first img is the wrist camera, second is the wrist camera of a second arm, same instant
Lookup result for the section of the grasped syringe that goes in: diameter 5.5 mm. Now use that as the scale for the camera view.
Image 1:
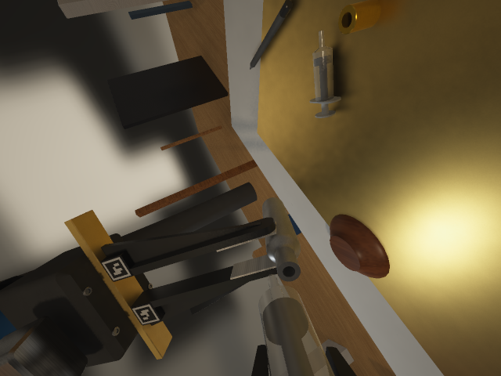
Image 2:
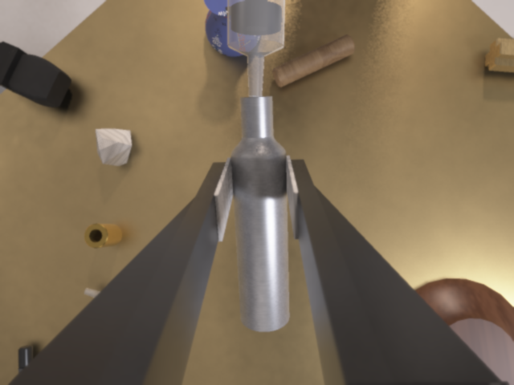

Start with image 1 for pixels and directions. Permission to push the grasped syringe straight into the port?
No. Swing the grasped syringe's tail end 7° left, pivoting on its tip. Move the grasped syringe 8.8 mm right and 1.7 mm closer to the camera. Then push it straight in.
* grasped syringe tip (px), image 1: (271, 277)
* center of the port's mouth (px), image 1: (288, 271)
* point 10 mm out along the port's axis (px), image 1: (292, 286)
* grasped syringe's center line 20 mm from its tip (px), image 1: (282, 312)
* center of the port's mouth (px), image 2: (256, 96)
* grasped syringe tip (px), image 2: (255, 96)
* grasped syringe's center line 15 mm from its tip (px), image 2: (255, 48)
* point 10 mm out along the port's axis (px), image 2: (254, 67)
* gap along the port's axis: 0.4 mm
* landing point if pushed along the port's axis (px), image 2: (255, 97)
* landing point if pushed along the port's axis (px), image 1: (271, 277)

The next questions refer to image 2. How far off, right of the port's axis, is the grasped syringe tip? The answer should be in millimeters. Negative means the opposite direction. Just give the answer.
-0.2
